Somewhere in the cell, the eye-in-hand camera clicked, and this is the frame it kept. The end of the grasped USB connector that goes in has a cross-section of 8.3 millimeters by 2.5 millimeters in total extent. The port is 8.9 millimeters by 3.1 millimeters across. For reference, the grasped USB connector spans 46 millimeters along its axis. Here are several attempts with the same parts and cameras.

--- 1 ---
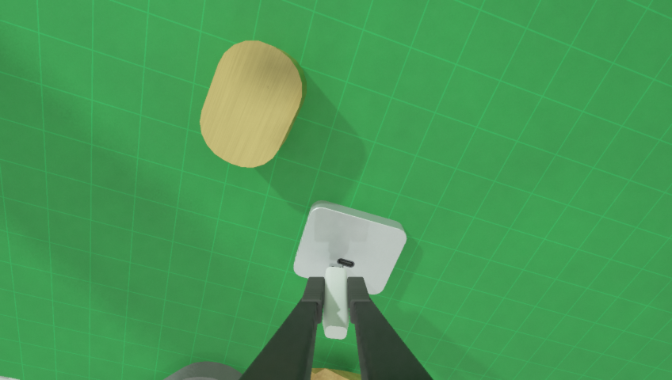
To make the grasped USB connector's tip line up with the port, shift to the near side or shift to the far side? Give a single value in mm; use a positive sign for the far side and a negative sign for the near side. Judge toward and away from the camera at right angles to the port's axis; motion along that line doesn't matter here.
0.4

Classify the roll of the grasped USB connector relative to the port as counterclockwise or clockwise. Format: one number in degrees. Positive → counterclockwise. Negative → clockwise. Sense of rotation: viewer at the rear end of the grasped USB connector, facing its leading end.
11

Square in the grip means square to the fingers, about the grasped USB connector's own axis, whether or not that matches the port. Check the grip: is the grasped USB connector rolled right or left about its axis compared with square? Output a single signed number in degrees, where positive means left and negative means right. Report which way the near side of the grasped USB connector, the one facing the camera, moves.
-7

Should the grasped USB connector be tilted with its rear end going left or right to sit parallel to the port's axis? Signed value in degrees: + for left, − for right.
0
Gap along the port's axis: 2.6 mm

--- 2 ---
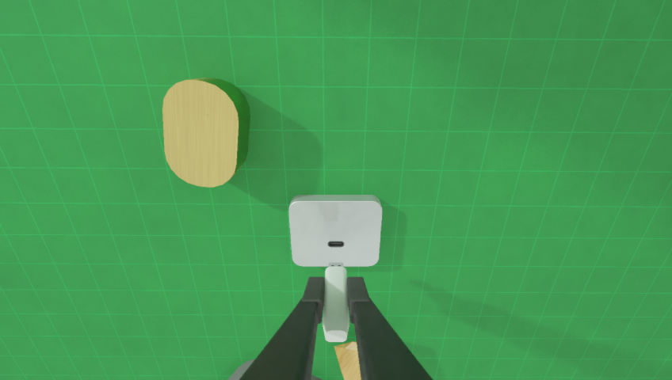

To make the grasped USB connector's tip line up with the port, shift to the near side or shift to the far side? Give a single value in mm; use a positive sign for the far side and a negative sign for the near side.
0.0

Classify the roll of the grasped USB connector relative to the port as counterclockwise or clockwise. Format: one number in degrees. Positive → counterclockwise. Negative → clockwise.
0

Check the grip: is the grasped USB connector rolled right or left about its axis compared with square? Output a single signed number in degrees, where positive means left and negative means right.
0

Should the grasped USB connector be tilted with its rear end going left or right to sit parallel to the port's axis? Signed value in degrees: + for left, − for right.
0
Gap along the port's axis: 19.1 mm

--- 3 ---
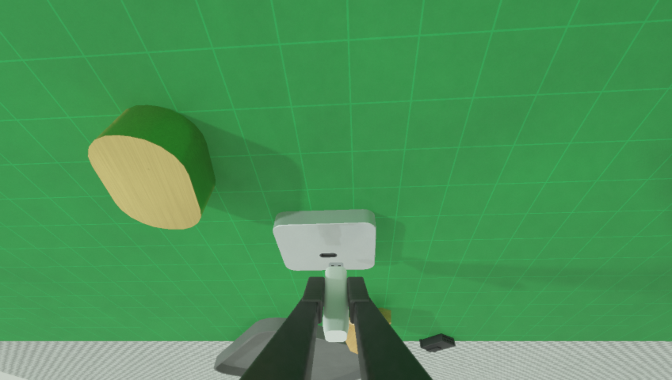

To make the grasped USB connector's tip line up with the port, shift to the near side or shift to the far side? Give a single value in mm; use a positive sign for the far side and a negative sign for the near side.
4.1

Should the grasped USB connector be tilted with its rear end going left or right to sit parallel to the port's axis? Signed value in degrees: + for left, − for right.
1
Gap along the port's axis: 7.8 mm
